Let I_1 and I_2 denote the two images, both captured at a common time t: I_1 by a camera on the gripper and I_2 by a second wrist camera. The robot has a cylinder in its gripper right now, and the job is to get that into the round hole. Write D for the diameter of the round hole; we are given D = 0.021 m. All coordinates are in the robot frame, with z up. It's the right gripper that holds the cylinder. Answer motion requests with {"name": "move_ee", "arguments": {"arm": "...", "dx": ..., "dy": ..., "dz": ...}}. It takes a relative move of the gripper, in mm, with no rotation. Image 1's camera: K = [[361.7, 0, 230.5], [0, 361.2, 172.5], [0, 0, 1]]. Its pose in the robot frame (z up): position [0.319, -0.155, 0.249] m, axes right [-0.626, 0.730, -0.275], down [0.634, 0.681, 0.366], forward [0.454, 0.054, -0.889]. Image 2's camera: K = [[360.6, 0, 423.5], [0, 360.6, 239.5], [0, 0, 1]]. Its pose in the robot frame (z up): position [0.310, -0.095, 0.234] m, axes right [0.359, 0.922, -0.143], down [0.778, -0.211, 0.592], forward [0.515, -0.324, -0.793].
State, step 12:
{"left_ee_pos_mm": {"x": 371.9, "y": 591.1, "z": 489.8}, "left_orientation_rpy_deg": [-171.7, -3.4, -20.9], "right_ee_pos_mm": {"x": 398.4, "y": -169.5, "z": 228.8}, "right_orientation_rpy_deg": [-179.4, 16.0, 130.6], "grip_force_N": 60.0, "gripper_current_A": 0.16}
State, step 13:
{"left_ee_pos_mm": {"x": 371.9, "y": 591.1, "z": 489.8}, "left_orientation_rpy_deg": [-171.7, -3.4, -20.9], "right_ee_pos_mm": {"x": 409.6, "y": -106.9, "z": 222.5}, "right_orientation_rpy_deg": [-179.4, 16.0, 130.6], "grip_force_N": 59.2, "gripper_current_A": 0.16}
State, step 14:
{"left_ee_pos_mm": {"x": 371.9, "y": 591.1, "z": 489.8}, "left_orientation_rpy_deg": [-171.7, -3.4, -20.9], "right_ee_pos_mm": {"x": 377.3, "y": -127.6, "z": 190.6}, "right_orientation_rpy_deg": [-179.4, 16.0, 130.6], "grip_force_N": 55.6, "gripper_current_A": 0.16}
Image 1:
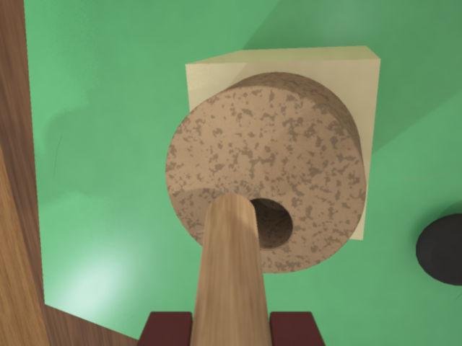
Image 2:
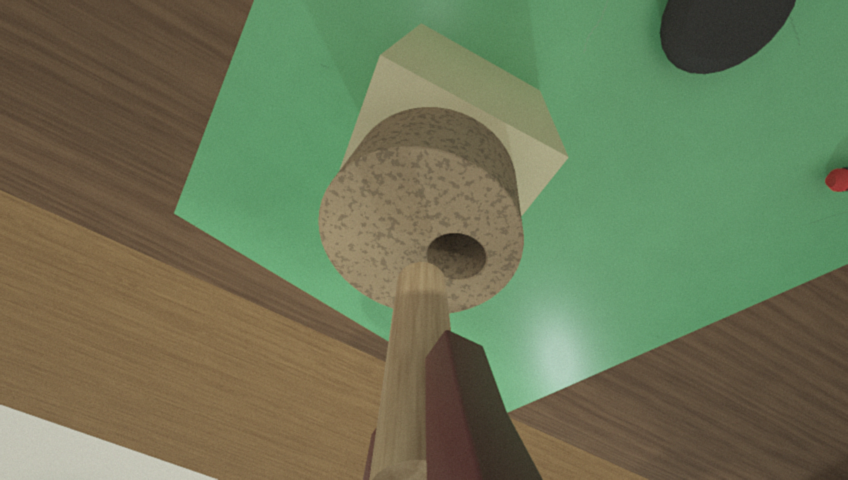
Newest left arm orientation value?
[-171.7, -3.4, -20.9]
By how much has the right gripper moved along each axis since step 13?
{"x": -32.3, "y": -20.7, "z": -31.9}
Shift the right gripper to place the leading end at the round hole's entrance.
{"name": "move_ee", "arguments": {"arm": "right", "dx": -1.0, "dy": 12.1, "dz": -9.0}}
